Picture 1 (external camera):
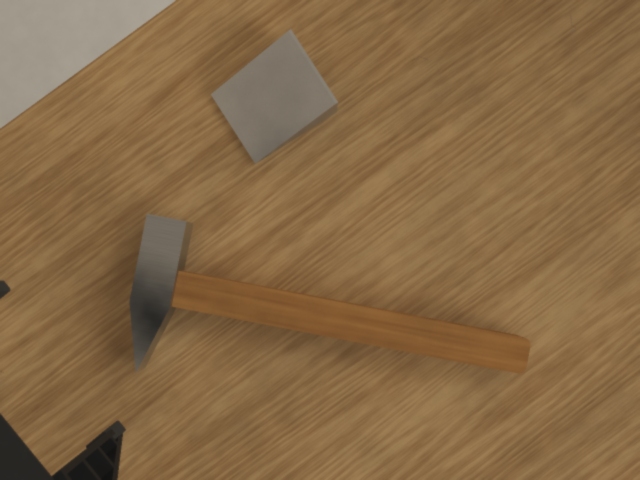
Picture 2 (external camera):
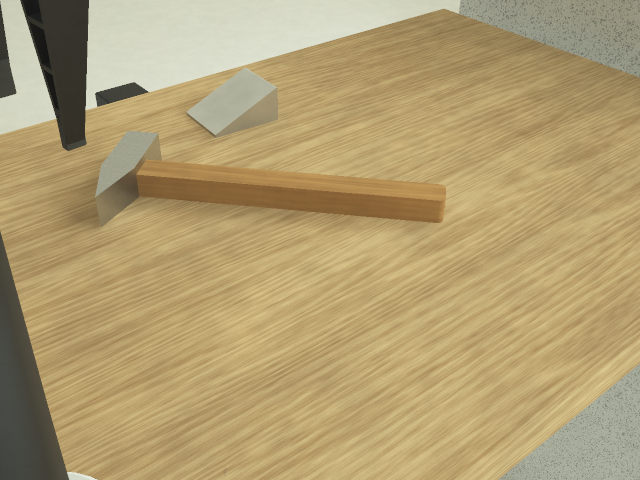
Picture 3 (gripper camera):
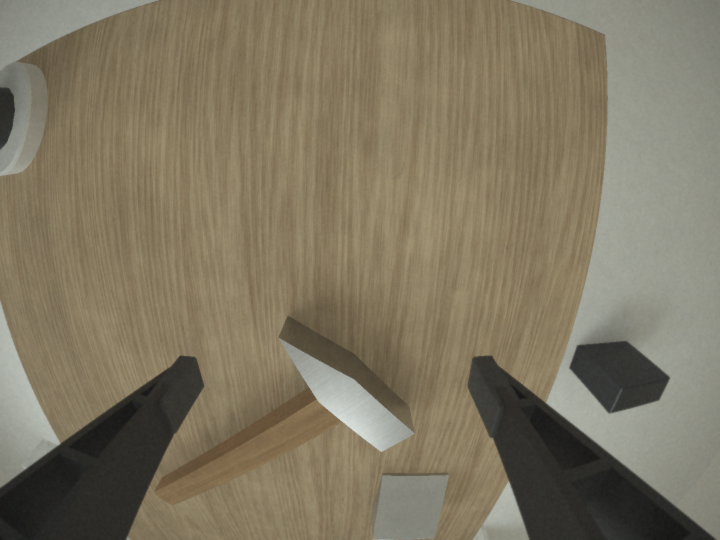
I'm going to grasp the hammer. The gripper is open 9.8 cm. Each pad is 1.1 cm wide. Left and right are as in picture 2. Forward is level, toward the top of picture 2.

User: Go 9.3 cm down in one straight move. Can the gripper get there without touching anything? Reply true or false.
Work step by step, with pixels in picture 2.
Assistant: Path of the gripper's tip: (38, 118) to (63, 228)
Height above the table: 8.3 cm to -1.0 cm
After 8.4 cm, a finger hits the table at (85, 250).
Answer: false
